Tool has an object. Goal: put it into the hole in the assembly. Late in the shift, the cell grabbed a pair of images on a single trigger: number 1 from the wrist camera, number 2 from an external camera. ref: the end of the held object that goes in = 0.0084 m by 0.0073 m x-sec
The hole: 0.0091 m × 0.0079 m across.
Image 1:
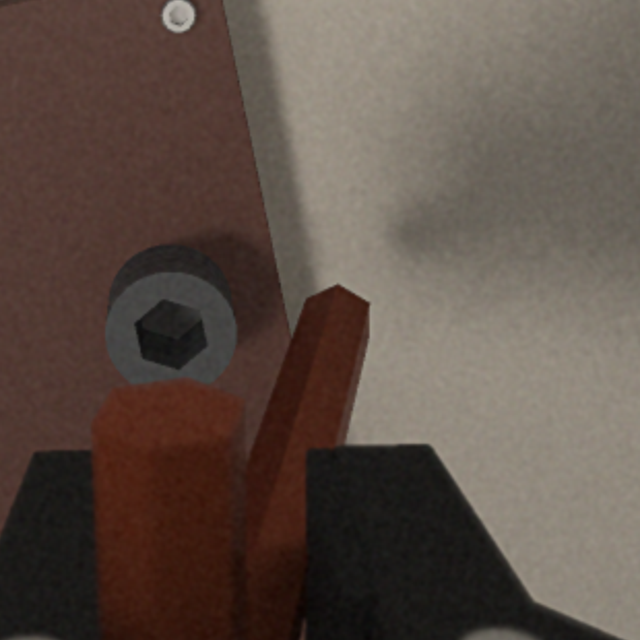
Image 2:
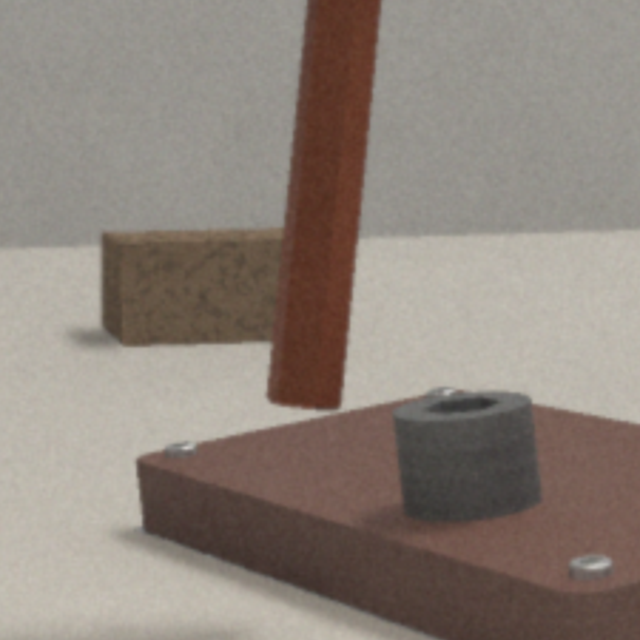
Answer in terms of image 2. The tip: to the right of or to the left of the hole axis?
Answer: left

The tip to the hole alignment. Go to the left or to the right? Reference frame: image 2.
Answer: right

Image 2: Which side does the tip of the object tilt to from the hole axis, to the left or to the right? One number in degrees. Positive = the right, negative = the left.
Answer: -12

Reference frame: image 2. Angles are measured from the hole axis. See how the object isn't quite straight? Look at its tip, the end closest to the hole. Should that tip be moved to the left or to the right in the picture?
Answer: Right

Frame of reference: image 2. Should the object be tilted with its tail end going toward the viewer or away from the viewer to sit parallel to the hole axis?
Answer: toward

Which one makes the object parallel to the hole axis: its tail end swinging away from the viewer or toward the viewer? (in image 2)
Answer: toward

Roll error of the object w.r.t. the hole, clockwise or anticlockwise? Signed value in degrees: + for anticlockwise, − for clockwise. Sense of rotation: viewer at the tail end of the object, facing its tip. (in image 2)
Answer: -11

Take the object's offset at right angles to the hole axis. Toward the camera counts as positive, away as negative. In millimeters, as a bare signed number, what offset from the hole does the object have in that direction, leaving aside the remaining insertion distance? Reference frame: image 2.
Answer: 8.9

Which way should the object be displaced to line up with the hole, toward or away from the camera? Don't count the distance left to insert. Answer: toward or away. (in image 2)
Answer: away
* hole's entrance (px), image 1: (171, 334)
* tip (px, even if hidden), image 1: (338, 316)
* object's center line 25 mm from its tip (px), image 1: (309, 415)
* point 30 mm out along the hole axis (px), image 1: (174, 446)
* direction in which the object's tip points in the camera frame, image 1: [0.24, -0.28, 0.93]
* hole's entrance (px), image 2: (461, 405)
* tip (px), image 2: (303, 407)
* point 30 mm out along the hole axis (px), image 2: (431, 138)
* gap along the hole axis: 3.3 mm
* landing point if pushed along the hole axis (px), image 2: (306, 437)
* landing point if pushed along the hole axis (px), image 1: (334, 306)
